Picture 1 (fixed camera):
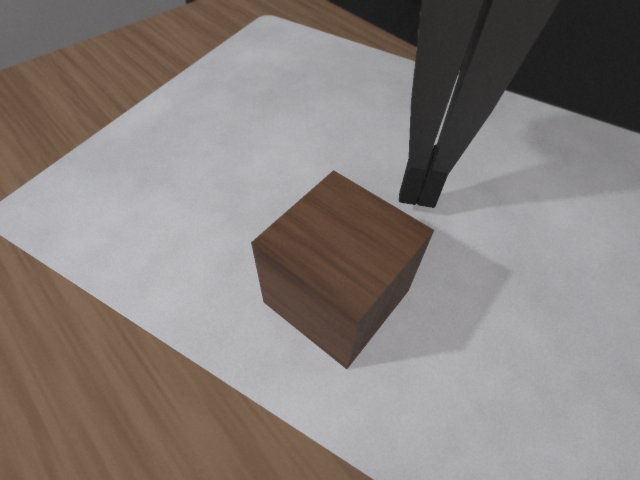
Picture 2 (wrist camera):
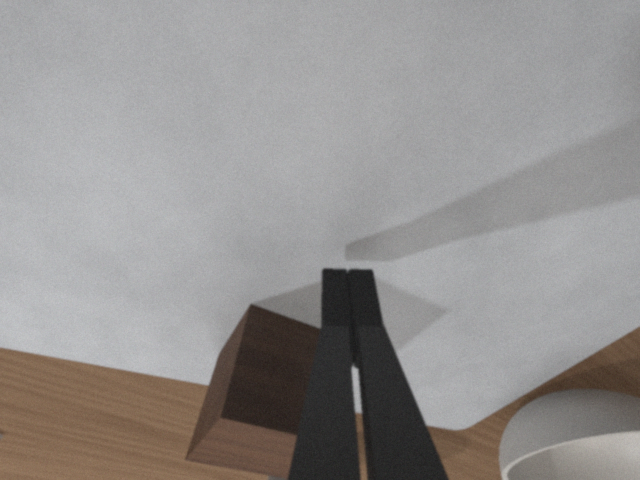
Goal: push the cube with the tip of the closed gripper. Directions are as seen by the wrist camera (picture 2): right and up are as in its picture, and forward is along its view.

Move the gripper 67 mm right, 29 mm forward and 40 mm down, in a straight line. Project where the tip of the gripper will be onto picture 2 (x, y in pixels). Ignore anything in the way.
(481, 353)

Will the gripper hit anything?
No.

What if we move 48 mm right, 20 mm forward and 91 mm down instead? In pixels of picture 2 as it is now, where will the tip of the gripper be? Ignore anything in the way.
(450, 476)
